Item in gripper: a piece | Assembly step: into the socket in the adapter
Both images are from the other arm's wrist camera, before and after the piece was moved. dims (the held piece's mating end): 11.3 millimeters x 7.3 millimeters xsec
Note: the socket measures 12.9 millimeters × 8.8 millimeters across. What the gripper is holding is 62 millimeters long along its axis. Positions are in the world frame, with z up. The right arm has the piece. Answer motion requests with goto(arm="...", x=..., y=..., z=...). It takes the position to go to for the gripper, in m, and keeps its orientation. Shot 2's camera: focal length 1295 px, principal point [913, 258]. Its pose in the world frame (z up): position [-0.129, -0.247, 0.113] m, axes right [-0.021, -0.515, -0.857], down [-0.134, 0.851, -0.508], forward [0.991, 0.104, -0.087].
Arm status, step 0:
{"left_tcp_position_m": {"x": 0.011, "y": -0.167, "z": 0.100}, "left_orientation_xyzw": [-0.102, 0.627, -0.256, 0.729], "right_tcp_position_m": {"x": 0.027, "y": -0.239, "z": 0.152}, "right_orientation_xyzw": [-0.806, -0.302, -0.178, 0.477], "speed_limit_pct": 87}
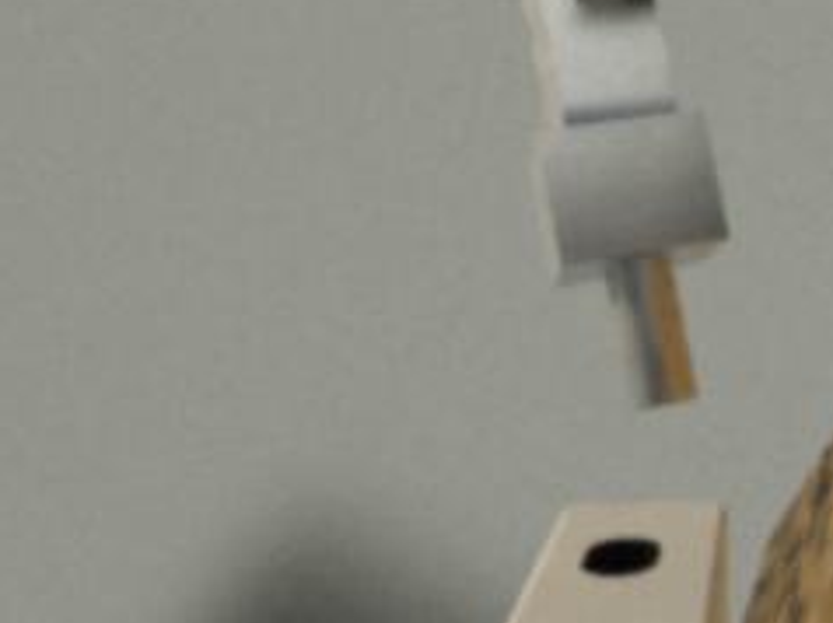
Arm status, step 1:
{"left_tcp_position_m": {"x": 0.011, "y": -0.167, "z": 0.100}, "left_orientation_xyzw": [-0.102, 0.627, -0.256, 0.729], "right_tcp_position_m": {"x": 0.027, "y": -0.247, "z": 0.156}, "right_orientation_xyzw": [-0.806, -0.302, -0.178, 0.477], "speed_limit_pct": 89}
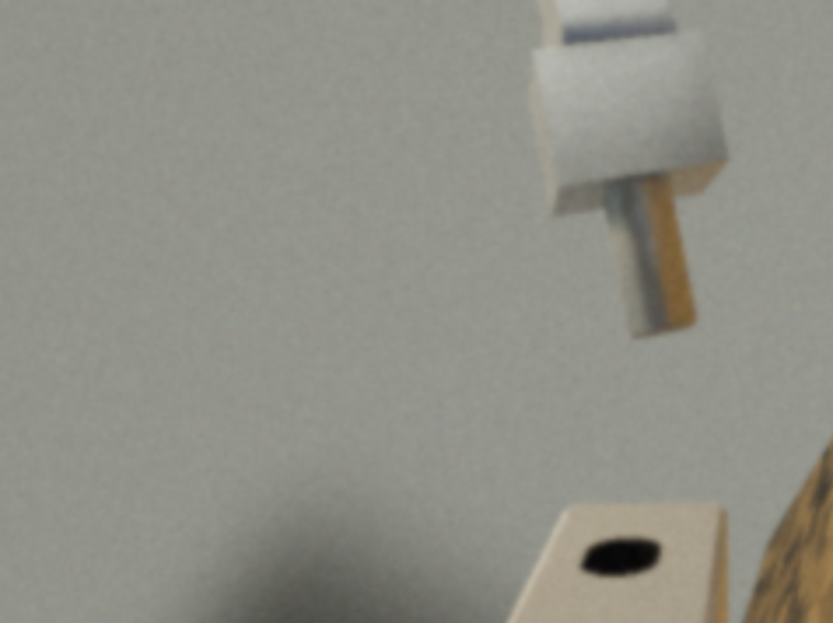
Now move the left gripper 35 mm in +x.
goto(arm="left", x=0.046, y=-0.167, z=0.100)
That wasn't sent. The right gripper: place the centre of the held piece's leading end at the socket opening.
goto(arm="right", x=0.025, y=-0.222, z=0.147)
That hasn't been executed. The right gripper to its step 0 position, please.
goto(arm="right", x=0.027, y=-0.239, z=0.152)
